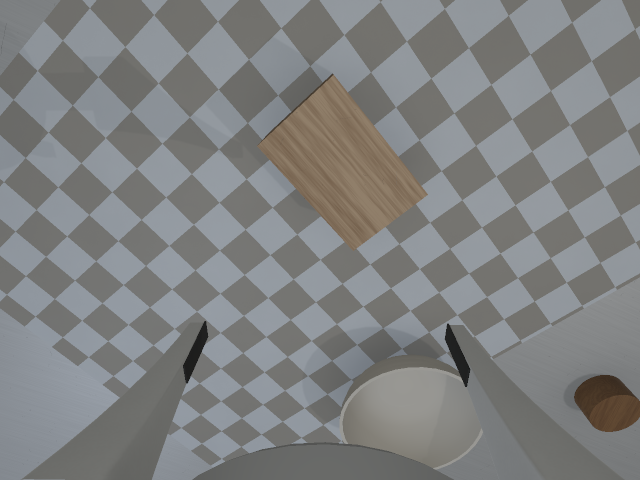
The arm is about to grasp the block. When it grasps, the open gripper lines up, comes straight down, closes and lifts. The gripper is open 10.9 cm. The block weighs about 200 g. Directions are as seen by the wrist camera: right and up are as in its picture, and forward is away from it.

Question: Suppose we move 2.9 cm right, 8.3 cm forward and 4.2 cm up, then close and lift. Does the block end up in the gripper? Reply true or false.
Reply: false

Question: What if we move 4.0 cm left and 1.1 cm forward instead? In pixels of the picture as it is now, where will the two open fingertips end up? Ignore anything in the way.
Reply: [132, 323] and [355, 325]

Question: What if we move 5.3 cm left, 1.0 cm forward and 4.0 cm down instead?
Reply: [104, 407] and [328, 410]
